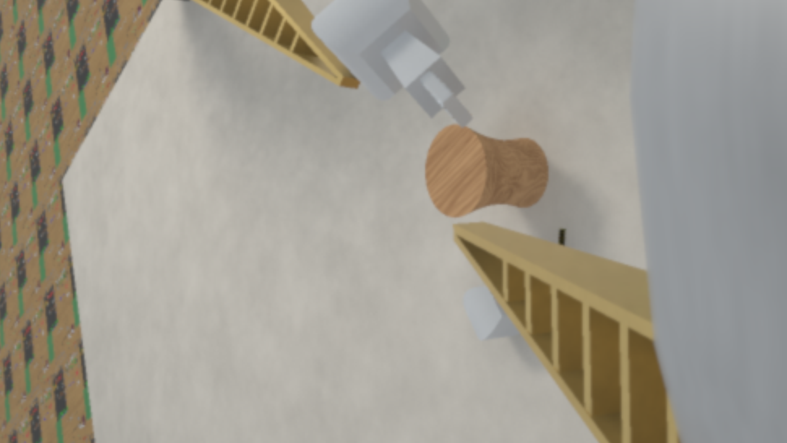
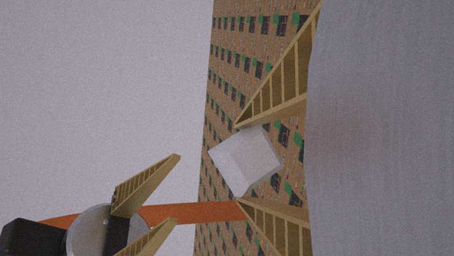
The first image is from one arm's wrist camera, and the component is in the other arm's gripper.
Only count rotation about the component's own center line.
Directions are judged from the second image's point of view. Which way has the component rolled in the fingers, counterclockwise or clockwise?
counterclockwise

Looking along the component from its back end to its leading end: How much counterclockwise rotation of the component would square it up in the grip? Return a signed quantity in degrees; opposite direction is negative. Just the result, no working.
-31

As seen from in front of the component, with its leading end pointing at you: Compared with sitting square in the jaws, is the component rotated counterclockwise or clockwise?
clockwise
